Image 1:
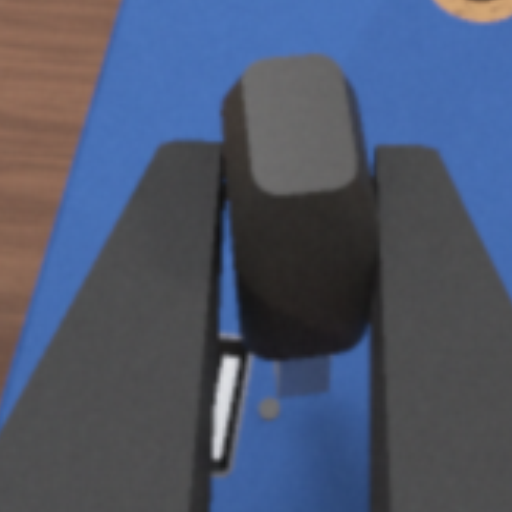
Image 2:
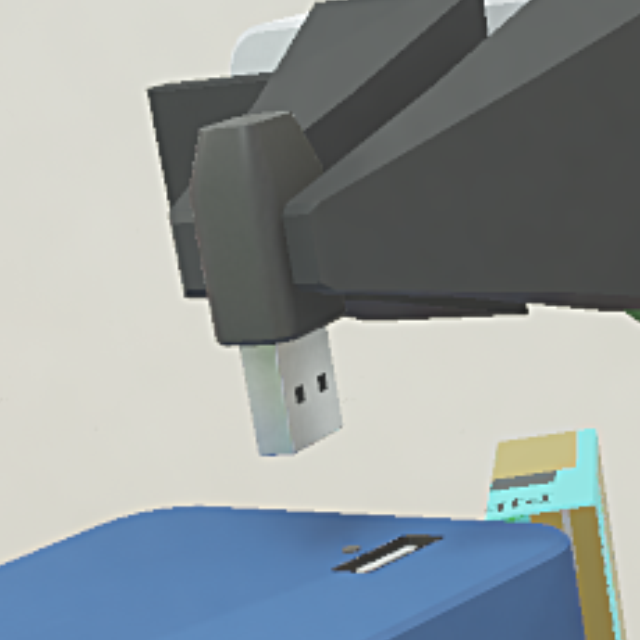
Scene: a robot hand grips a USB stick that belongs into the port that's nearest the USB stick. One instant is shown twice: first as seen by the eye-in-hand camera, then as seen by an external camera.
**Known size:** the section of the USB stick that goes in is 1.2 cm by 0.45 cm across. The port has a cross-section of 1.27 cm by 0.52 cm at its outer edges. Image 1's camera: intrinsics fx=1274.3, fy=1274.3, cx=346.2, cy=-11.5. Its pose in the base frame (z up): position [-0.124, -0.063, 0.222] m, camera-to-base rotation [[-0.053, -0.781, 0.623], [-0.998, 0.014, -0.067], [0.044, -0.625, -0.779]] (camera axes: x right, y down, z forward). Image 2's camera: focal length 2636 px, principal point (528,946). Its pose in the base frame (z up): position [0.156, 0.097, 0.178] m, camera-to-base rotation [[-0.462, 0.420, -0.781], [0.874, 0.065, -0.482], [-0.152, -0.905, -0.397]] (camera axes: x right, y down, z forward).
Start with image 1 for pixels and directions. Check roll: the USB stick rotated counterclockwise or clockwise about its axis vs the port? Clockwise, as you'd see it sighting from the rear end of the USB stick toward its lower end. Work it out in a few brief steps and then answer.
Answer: Across its lower end, its midline runs from (269,331) to (321,325)
Matched to the port, that would run from (269,324) to (321,331)
So it's rolled about 15° counterclockwise
Answer: counterclockwise
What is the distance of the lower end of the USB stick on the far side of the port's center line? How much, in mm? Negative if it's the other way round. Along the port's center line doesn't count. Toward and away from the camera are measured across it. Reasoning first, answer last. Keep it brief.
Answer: Image 1: lower end at (295,328), port at (212,401)
Image 2: lower end at (301,442), port at (388,553)
Let g be the gap along the axis, d the offset away from image 1's camera, and s the offset to the right in image 1
s ≈ 7.6 mm
In image 1 it looks 5.0 mm out along the axis: 0.36 g + 0.93 d - 0.08 s = 5.0
In image 2 it looks 13.3 mm out along the axis: 0.97 g - 0.21 d + 0.13 s = 13.3
Solving: g = 12.9 mm, d = 1.0 mm
Answer: 1.0
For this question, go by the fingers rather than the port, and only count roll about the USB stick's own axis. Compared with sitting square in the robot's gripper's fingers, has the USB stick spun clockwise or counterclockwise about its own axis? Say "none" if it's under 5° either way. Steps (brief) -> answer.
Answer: Across its lower end, its midline runs from (269,331) to (321,325)
Square in the fingers, that would run from (269,328) to (321,328)
So it's rolled about 8° counterclockwise
Answer: counterclockwise
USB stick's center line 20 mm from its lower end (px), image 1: (297,219)
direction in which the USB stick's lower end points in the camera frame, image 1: [-0.04, 0.61, 0.79]
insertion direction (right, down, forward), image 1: [-0.04, 0.62, 0.78]
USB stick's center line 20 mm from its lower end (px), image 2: (269,254)
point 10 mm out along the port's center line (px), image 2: (372,463)
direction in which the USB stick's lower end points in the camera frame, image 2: [0.14, 0.91, 0.39]
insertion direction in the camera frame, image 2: [0.15, 0.91, 0.40]
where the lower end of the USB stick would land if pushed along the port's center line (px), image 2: (323,557)
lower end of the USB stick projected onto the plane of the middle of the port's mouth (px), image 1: (293,385)
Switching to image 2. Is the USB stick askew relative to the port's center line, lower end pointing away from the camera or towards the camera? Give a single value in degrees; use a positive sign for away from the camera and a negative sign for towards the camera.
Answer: -1
